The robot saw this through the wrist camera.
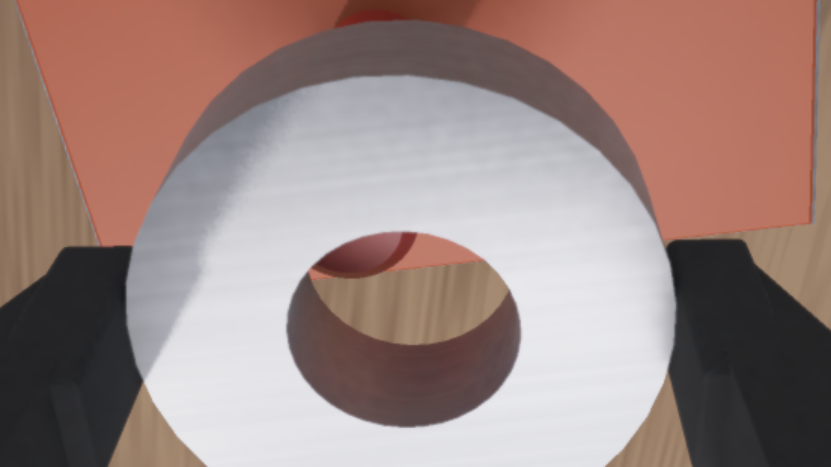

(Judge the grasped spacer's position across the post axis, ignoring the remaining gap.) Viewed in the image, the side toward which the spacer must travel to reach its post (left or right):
Left
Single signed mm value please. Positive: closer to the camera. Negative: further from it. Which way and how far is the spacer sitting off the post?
-1
